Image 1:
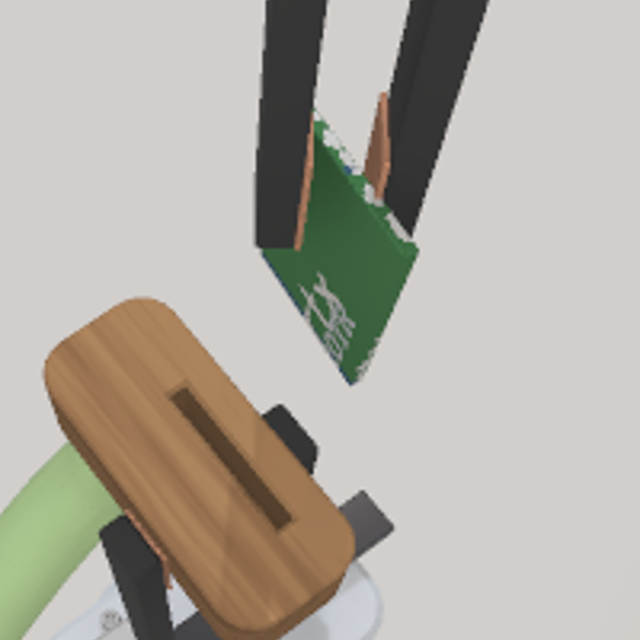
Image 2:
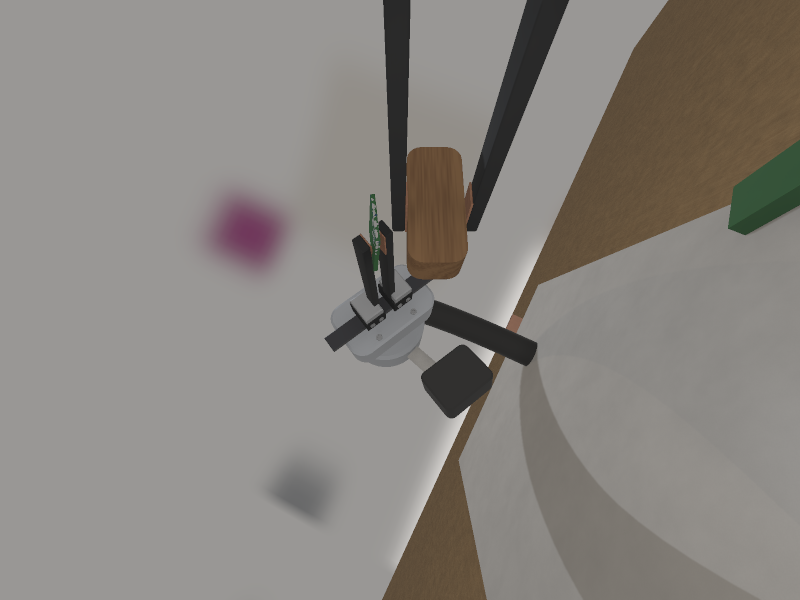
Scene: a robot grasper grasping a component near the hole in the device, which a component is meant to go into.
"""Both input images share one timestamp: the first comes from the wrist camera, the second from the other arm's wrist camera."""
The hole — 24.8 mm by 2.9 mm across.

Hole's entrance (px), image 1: (230, 455)
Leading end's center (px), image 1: (310, 316)
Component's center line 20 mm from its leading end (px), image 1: (335, 234)
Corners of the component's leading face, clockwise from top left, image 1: (260, 255), (272, 249), (362, 380), (349, 387)
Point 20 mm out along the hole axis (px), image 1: (232, 399)
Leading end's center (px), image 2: (375, 216)
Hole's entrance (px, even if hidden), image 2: (423, 230)
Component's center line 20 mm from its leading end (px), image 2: (373, 239)
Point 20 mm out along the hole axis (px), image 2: (420, 251)
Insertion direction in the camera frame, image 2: [0.00, -0.33, -0.94]
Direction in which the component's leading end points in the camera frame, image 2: [0.10, -0.33, -0.94]
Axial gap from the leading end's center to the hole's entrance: 3.7 mm
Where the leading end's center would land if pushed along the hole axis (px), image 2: (374, 212)
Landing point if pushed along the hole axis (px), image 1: (307, 328)

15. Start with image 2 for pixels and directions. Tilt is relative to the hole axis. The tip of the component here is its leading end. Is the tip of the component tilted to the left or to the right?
The tip is tilted to the right.

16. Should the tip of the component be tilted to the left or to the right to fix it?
The tip should be tilted to the left.

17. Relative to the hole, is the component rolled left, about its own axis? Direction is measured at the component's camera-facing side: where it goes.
No

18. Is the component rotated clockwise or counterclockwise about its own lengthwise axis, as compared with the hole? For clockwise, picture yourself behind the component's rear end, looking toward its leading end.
Clockwise

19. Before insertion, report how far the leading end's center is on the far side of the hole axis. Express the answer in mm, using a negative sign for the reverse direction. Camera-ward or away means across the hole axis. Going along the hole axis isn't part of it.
9.0

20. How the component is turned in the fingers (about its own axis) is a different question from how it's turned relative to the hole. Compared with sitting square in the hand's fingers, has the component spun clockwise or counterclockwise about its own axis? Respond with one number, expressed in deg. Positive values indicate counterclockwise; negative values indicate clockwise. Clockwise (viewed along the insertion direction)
31

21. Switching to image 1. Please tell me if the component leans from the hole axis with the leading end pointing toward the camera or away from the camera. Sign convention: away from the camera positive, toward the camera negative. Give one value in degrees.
-4
